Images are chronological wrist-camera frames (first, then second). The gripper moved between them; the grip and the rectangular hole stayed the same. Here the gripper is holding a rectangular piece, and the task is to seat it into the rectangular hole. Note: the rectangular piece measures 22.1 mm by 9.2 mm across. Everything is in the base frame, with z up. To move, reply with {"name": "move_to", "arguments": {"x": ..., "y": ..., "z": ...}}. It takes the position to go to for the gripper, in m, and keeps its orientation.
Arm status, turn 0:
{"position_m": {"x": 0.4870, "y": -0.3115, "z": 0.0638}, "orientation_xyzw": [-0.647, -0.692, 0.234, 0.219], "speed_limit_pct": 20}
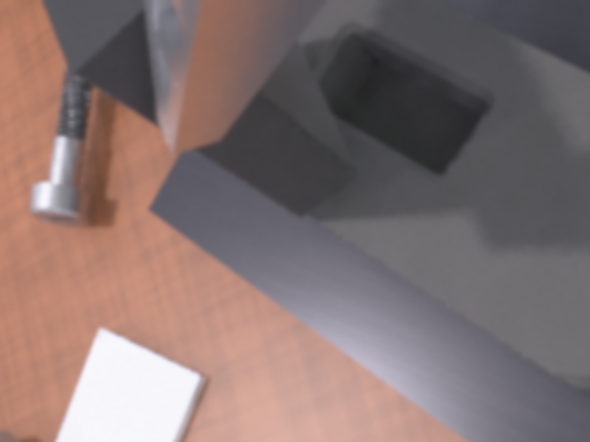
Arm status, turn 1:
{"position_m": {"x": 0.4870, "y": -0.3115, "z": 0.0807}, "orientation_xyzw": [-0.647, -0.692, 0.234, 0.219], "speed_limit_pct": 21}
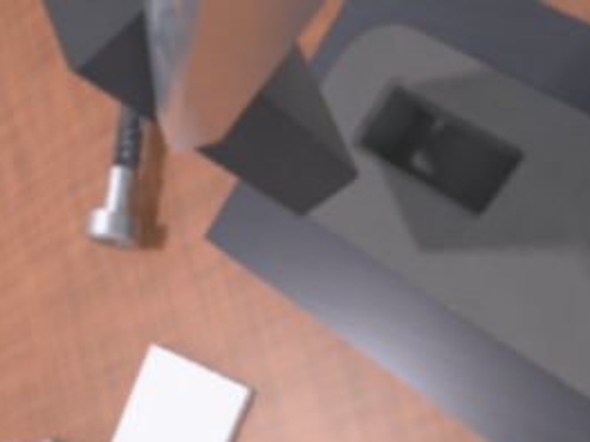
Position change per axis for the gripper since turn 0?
{"x": 0.0000, "y": 0.0000, "z": 0.0169}
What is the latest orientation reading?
[-0.647, -0.692, 0.234, 0.219]
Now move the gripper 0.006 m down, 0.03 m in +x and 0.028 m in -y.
{"name": "move_to", "arguments": {"x": 0.5170, "y": -0.3395, "z": 0.0747}}
